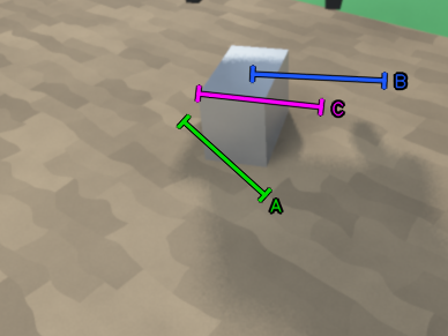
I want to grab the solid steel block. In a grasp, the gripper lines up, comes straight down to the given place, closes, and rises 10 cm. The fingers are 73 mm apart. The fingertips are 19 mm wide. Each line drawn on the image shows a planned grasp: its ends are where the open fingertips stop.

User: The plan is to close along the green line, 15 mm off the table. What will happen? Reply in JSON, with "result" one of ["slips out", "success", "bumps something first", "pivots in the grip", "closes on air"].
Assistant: {"result": "slips out"}
